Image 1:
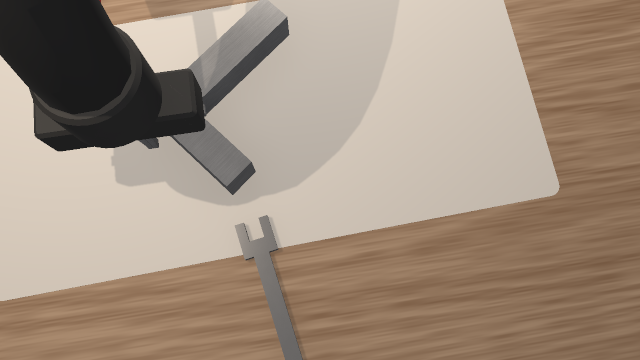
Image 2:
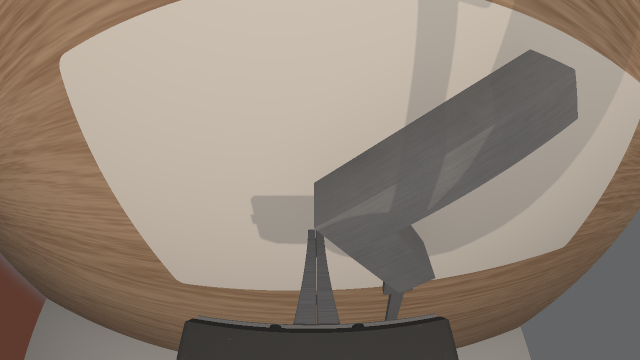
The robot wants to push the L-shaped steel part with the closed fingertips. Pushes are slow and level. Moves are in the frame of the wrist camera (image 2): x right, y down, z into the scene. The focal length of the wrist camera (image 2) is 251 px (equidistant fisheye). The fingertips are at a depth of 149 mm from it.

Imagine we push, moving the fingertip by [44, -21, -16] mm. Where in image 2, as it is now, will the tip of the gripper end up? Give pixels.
[395, 199]

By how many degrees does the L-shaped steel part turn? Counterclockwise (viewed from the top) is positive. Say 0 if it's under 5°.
0

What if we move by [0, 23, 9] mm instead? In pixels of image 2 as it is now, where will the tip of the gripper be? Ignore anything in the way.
[316, 263]
